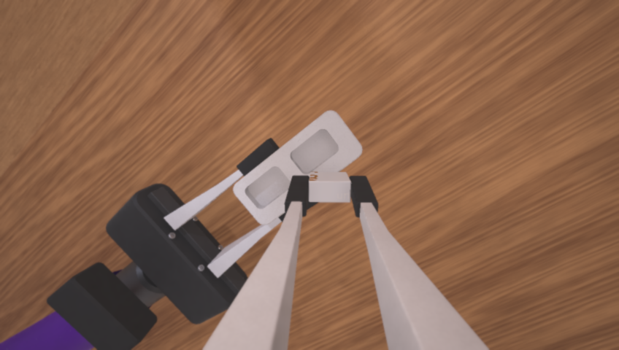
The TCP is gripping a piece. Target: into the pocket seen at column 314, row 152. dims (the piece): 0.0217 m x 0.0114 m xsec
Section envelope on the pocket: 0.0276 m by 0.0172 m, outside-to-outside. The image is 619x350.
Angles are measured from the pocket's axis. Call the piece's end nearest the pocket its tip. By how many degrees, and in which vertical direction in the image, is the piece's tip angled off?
2° up
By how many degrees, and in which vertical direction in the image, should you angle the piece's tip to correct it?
2° down
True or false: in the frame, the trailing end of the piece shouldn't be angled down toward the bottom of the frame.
True
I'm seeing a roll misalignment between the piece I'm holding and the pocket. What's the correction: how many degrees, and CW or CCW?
38° CCW
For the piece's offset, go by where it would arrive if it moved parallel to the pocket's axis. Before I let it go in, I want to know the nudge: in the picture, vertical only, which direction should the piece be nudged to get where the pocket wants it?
Up
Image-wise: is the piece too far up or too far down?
Too far down
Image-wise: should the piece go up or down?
Up
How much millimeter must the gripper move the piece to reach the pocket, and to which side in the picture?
8.5 mm to the left
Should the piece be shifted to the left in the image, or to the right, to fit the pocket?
It should be shifted to the left.
